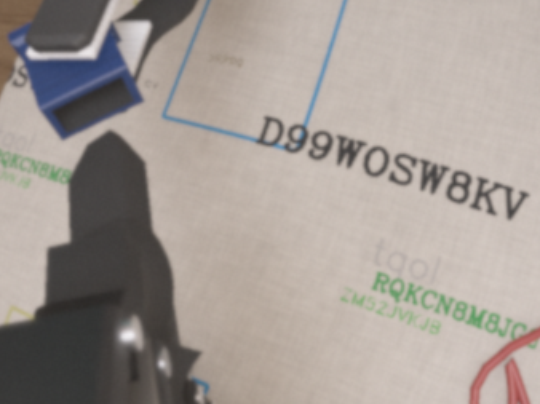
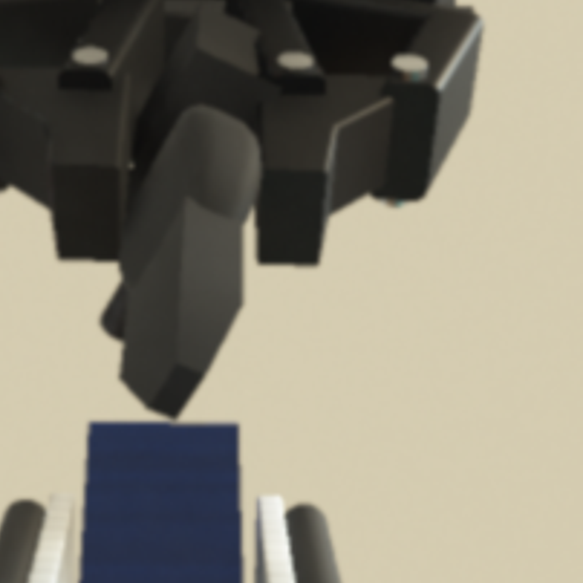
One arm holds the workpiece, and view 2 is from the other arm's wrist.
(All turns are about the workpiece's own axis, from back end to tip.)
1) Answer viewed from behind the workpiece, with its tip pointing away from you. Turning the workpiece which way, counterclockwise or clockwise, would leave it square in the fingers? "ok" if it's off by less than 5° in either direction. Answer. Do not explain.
clockwise
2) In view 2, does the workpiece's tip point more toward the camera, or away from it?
toward
